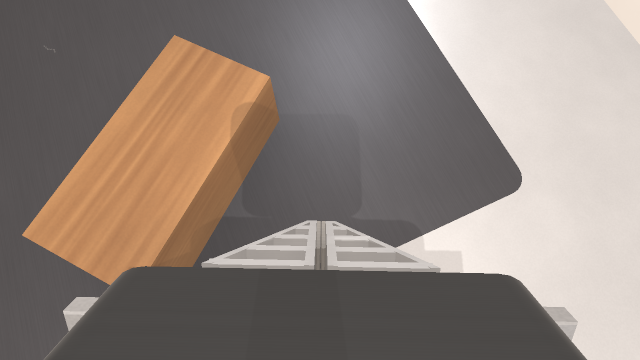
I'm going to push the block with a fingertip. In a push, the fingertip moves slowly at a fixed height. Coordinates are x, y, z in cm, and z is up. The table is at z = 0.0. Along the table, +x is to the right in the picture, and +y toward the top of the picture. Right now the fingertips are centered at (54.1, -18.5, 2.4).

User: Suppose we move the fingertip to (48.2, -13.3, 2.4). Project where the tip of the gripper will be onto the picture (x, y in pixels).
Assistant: (180, 110)

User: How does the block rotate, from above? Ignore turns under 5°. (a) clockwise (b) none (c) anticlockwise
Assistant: c
